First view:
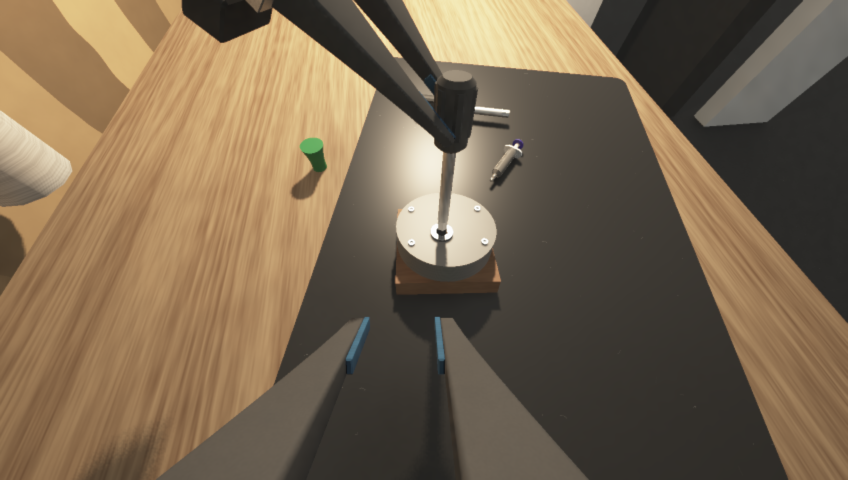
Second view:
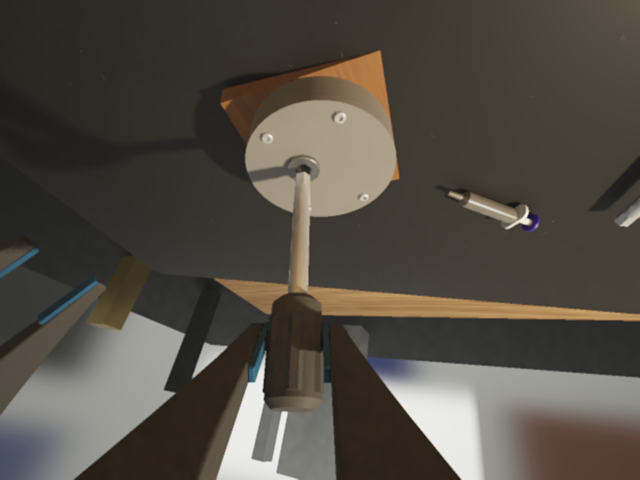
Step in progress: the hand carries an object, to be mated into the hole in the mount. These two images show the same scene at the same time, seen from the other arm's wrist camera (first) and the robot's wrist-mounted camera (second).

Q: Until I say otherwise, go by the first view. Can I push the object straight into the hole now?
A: Yes. It's lined up and straight, so guide it straight in.

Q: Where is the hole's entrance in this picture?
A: [441, 231]

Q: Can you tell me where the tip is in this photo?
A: [442, 227]

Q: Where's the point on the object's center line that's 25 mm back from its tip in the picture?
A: [444, 206]

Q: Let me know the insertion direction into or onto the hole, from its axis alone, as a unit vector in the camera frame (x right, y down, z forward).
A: [-0.02, 0.64, 0.76]

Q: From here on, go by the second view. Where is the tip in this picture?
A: [302, 176]

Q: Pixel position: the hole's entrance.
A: [303, 171]

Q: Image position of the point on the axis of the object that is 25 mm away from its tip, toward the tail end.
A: [301, 209]

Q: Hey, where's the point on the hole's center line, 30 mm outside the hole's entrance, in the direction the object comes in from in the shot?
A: [301, 209]

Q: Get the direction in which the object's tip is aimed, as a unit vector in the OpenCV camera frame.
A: [0.00, -0.82, 0.57]

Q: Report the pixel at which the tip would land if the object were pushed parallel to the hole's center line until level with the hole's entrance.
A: [303, 171]

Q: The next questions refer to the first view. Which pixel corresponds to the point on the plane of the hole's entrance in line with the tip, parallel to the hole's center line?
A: [441, 231]
